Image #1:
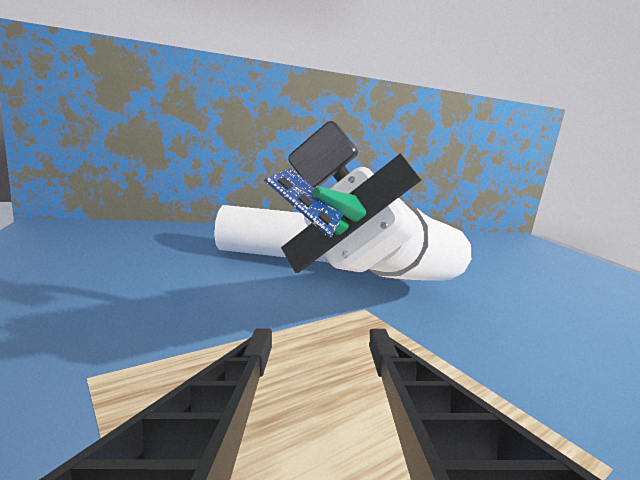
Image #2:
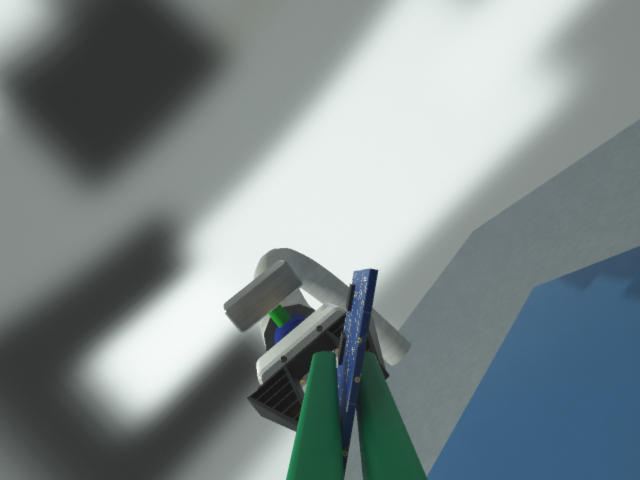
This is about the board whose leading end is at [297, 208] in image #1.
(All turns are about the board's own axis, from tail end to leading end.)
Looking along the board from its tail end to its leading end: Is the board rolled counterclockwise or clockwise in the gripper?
clockwise
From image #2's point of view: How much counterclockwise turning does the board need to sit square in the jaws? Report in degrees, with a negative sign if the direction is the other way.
10
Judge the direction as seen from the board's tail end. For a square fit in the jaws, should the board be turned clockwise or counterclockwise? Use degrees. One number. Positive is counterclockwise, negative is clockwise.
10
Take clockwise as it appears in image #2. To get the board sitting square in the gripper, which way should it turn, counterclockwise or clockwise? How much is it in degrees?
10° counterclockwise
